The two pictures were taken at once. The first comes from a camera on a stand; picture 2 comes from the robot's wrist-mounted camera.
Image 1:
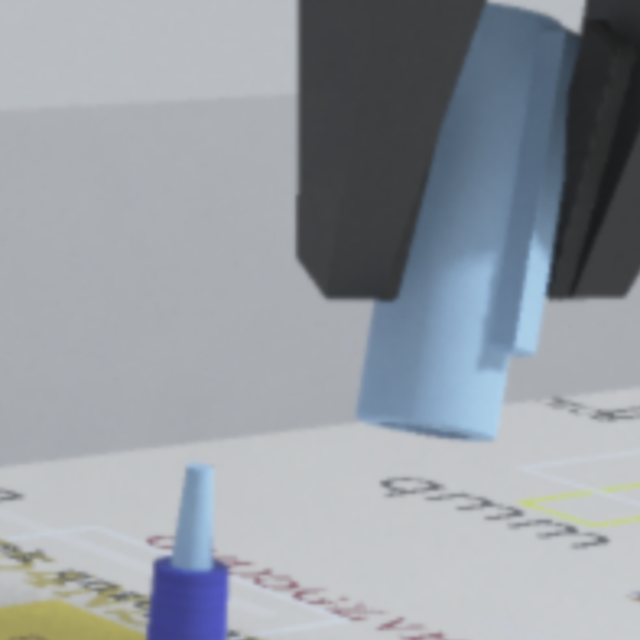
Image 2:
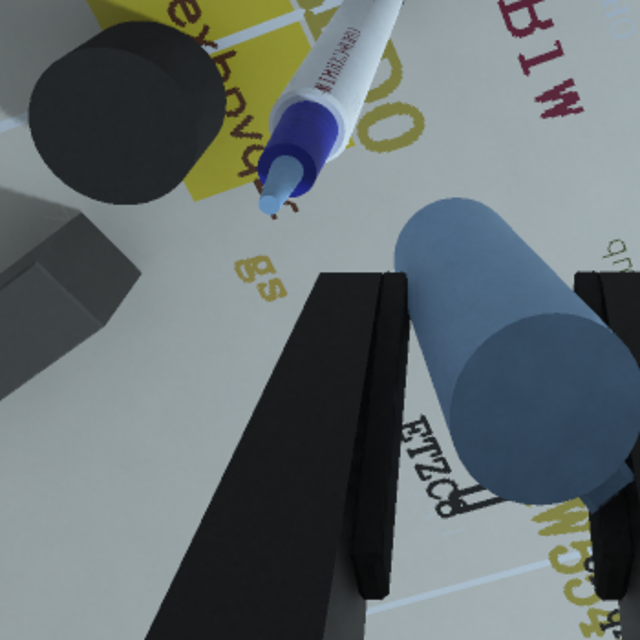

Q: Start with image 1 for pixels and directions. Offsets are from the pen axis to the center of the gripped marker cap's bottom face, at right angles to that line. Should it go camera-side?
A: Yes.
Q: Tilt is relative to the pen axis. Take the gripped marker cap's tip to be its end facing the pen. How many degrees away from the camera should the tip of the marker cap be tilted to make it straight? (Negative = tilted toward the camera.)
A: 17°
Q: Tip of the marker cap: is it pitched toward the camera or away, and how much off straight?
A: Toward, 17°
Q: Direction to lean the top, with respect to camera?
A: Toward the camera.
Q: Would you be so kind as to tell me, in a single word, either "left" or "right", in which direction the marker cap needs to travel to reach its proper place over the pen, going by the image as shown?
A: left
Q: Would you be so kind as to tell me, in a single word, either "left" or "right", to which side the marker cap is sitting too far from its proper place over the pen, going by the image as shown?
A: right
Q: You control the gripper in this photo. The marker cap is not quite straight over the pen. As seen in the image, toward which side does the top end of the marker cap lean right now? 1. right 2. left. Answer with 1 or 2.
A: 1
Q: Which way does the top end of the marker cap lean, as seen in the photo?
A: Right
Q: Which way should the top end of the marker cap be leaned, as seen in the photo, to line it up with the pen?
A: Left
